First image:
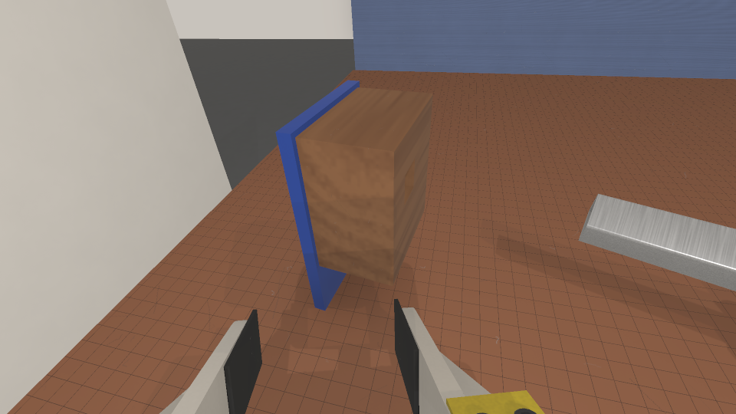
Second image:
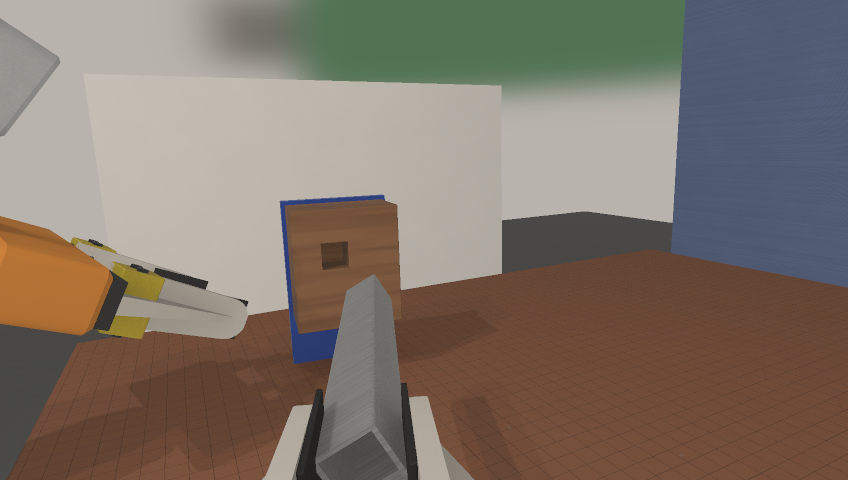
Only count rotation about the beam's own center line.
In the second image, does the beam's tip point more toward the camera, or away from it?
Away
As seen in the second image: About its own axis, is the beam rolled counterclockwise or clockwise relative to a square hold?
Counterclockwise
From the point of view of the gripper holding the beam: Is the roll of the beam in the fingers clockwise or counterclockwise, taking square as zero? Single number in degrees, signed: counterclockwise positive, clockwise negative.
29
